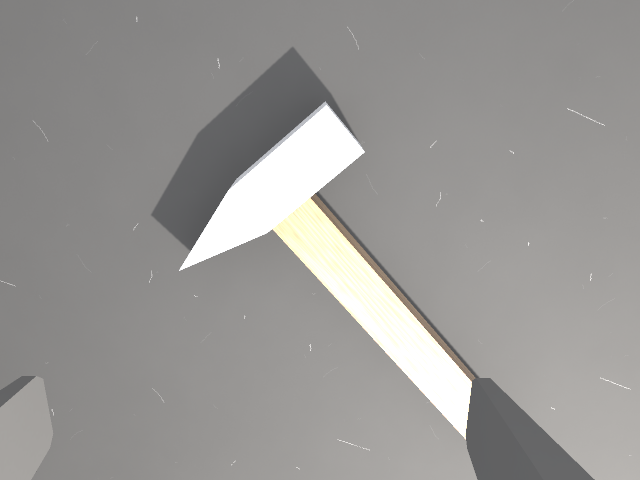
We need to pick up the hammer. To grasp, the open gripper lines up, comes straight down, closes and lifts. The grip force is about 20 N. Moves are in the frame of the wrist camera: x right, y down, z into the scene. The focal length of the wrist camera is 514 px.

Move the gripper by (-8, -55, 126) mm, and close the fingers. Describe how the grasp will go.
The fingers miss it, and close on air.

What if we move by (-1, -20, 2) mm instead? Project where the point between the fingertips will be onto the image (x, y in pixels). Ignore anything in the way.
(257, 301)

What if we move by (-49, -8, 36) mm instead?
(85, 330)

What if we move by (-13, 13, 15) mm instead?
(207, 445)

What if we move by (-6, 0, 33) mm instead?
(252, 364)

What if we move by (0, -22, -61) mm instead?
(156, 372)
